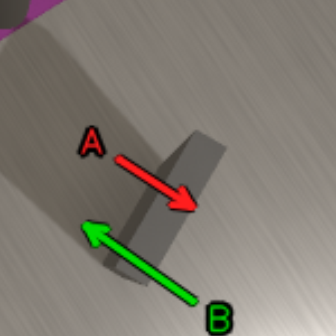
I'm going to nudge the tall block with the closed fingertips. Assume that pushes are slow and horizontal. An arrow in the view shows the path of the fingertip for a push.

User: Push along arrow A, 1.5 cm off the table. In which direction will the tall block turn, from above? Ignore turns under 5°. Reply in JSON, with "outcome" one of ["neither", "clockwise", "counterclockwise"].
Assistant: {"outcome": "clockwise"}
